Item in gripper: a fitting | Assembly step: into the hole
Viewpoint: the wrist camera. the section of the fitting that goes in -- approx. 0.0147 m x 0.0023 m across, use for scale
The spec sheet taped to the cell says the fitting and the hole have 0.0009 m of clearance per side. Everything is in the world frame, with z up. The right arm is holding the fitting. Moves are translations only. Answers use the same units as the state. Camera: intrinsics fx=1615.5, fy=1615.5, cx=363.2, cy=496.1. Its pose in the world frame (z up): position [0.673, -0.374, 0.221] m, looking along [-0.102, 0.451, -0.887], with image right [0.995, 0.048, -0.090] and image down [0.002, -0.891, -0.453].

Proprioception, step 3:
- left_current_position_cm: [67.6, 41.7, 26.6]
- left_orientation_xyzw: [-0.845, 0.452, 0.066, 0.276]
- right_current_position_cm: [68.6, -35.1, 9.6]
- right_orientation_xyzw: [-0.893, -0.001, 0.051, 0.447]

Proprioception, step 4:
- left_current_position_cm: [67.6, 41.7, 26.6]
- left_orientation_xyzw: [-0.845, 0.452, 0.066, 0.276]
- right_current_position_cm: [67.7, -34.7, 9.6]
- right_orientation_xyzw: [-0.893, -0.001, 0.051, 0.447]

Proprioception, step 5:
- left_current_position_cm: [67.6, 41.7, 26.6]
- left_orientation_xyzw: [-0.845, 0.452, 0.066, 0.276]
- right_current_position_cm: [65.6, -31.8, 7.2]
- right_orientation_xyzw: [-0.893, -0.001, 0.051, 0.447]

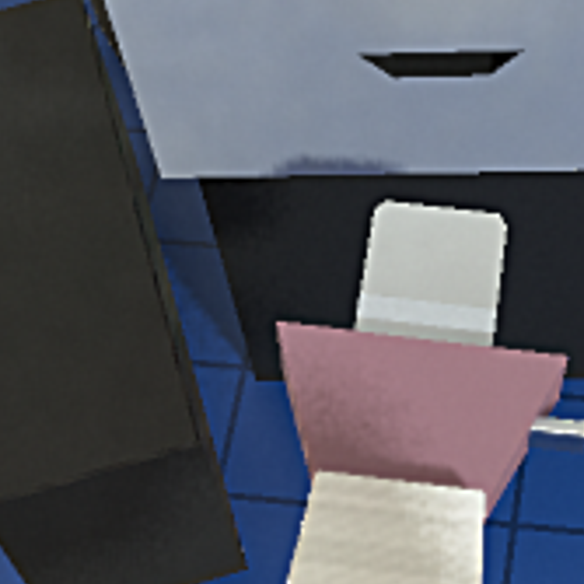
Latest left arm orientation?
[-0.845, 0.452, 0.066, 0.276]
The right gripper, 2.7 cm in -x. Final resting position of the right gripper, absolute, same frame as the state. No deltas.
[62.9, -31.8, 7.2]
